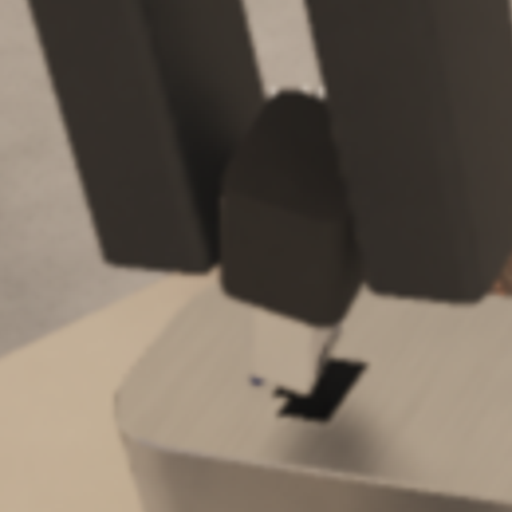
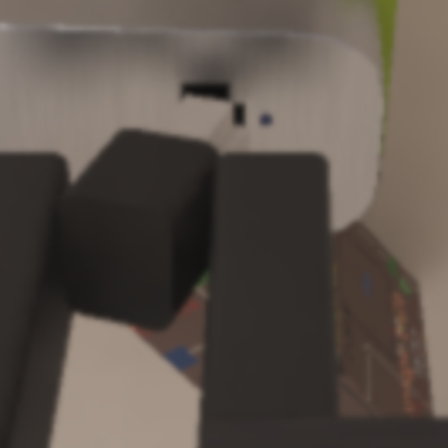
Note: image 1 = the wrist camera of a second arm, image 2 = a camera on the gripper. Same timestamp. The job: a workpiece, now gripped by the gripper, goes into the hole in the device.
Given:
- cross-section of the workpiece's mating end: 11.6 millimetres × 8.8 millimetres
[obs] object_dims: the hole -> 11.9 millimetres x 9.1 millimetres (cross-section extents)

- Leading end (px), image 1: (299, 351)
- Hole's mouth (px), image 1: (323, 389)
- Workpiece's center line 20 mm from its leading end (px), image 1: (305, 232)
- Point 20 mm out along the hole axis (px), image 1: (289, 247)
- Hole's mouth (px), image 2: (205, 117)
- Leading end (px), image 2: (210, 136)
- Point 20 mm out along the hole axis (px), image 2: (197, 209)
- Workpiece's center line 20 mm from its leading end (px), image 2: (154, 211)
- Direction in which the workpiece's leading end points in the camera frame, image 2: [0.30, -0.43, 0.85]
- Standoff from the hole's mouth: 6.4 mm
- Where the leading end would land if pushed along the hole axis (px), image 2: (212, 109)
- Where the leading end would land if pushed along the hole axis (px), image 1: (310, 395)
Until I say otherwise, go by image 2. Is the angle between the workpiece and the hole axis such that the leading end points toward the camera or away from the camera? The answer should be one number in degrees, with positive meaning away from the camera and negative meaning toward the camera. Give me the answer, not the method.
6
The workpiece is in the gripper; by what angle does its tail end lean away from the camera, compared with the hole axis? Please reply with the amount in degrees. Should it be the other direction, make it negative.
-6
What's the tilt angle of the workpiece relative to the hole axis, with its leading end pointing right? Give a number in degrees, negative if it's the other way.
18
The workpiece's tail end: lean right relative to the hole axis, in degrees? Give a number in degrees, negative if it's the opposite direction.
-18
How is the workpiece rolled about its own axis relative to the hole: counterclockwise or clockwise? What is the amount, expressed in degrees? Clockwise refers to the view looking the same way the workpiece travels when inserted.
2° counterclockwise
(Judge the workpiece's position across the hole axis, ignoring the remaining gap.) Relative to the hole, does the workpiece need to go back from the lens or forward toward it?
Back from the lens, 1.5 mm.
